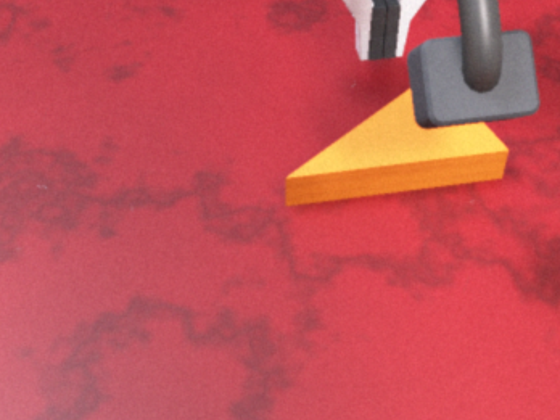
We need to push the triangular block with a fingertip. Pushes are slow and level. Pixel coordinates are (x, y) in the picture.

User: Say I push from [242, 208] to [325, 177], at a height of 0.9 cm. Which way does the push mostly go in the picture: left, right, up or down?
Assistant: right

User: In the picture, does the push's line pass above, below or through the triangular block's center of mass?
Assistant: Through it

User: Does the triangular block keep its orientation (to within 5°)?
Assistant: Yes.
